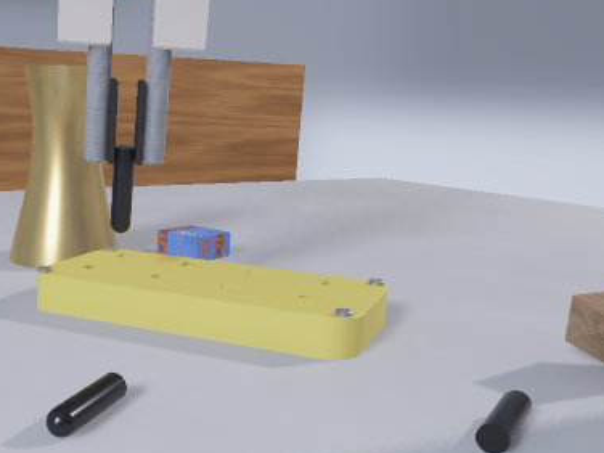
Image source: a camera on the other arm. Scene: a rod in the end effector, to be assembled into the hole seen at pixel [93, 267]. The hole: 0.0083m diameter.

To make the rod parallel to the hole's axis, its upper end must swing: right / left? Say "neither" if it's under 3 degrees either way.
neither
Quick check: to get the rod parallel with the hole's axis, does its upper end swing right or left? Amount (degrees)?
1.5 degrees left
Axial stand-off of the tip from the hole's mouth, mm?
16.0 mm
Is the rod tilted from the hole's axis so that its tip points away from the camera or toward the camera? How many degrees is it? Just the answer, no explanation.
5.8 degrees away
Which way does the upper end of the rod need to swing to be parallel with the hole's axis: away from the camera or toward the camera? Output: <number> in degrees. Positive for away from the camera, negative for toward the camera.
+5.8
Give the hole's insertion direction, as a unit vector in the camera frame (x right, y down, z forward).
[-0.03, 0.96, 0.26]
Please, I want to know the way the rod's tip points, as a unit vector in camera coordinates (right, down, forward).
[-0.06, 0.93, 0.36]
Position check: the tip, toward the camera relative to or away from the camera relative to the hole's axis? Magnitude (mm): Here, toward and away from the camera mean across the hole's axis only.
Unclear from this view: somewhere between 22.0 mm toward and 8.0 mm toward. I'd look again from closer, or from another side.
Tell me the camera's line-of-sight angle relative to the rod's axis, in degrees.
74.7
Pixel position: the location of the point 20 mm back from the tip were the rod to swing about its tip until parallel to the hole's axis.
(121, 181)
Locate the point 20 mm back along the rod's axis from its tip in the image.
(122, 181)
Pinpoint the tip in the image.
(119, 232)
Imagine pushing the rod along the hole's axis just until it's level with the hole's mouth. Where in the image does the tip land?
(118, 273)
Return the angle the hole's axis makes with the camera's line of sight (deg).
78.1
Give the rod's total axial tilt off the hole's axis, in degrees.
6.0
